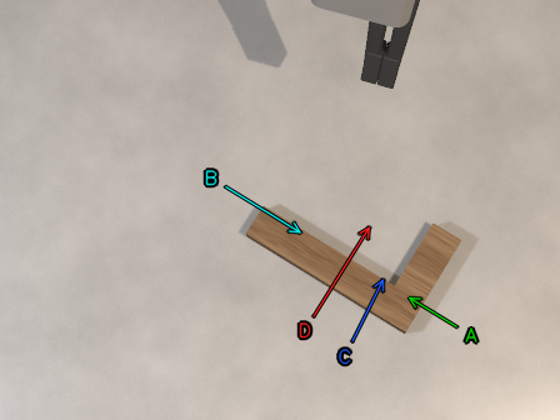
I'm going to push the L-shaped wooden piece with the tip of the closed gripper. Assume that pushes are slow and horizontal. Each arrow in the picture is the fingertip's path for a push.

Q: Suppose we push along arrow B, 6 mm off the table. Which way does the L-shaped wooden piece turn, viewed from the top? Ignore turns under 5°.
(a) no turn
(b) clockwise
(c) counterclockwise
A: a
